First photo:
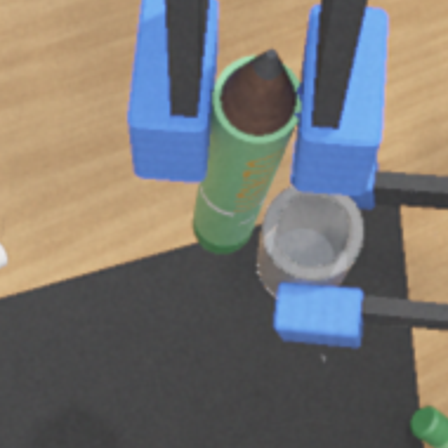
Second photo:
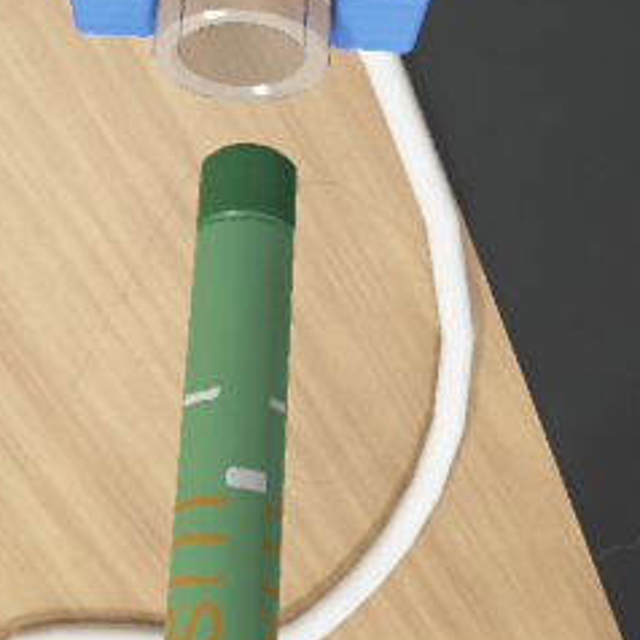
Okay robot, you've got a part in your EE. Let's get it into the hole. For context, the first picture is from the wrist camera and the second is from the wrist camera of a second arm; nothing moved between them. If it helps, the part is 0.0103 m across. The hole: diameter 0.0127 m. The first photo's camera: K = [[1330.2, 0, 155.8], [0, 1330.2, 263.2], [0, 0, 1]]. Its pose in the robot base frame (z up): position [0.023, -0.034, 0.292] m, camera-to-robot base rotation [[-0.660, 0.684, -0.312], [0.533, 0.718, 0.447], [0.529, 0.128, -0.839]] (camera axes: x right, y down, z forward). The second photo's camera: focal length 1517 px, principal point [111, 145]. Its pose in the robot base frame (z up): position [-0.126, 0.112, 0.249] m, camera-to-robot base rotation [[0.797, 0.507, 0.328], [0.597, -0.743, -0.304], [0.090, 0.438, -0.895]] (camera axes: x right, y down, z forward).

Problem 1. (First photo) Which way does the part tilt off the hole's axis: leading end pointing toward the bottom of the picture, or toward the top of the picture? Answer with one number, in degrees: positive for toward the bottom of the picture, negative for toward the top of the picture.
0
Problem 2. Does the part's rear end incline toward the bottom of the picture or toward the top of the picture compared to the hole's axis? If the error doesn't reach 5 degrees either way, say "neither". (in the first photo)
neither
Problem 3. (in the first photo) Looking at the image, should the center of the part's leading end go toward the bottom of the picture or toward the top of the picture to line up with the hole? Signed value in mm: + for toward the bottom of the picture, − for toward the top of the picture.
+0.3
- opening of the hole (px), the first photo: [312, 230]
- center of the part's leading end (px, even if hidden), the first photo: [221, 225]
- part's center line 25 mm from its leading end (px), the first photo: [230, 195]
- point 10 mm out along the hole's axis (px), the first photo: [316, 218]
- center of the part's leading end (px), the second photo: [249, 162]
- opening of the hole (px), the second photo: [240, 61]
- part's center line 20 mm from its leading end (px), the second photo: [239, 335]
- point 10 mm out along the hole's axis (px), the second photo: [234, 151]
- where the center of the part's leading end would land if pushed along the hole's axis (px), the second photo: [251, 135]
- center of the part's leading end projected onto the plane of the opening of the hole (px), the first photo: [221, 229]
